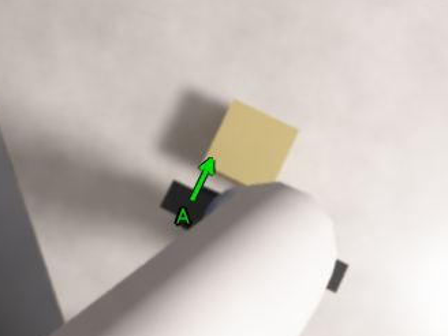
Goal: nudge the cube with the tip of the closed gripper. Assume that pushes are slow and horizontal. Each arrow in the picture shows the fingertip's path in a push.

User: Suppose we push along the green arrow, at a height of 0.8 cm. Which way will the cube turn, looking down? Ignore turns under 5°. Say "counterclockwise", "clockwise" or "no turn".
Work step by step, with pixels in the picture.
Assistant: The push goes from (192, 198) to (211, 160).
In the picture, it goes mostly up.
The center of mass is at (249, 150).
The push's line passes left of the center of mass.
Pushing up, left of the center of mass, turns it clockwise.
Answer: clockwise
